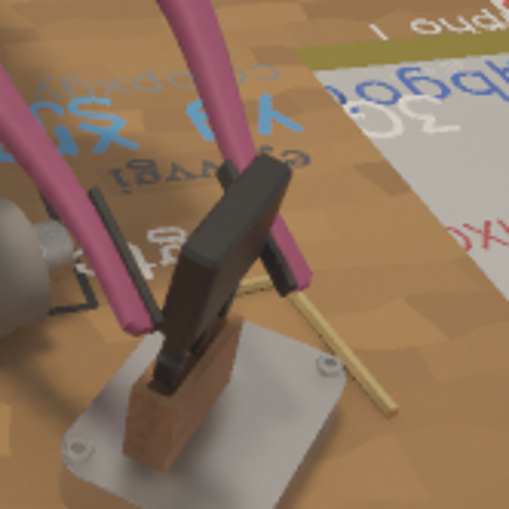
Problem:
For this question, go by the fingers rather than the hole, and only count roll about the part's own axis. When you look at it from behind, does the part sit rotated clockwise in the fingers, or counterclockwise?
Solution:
counterclockwise

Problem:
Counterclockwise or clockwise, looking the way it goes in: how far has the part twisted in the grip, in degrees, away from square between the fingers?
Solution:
counterclockwise, 29 degrees

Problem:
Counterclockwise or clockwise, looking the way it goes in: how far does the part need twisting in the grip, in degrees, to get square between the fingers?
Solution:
clockwise, 29 degrees

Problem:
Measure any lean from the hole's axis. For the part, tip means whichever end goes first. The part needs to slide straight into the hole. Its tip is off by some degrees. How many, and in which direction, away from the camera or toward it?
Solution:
9 degrees, away from the camera.

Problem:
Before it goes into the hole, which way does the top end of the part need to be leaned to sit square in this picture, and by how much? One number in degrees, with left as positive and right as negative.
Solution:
6°

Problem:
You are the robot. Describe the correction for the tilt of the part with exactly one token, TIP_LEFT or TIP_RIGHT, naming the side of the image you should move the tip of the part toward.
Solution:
TIP_RIGHT

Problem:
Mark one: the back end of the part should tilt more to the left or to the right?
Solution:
left
